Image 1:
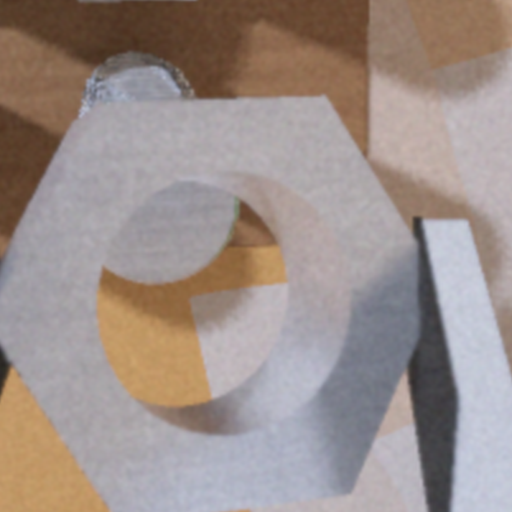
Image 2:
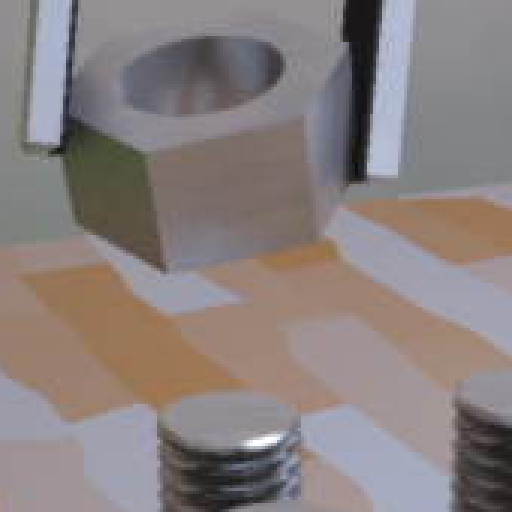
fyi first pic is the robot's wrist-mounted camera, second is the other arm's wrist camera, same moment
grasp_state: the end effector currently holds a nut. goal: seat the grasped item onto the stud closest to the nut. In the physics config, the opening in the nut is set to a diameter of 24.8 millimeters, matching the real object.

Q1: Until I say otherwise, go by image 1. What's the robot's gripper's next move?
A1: Swing the nut's rear end 9° to the left and 15° toward the bottom of the picture, pivoting on its leading end. Move the nut 1 mm to the left and 1 mm toward the top of the picture. Then slide it straight on.
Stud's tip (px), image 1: (157, 206)
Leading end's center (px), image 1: (181, 291)
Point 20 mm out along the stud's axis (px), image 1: (165, 245)
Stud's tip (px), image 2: (228, 415)
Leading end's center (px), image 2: (218, 194)
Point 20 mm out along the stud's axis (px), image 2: (226, 296)
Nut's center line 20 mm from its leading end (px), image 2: (200, 77)
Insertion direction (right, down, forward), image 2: [0.03, 0.94, 0.34]
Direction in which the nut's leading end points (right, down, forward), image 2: [0.14, 0.80, 0.58]
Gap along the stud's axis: 36 mm
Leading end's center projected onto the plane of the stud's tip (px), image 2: (223, 413)
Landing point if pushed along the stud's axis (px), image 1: (163, 211)
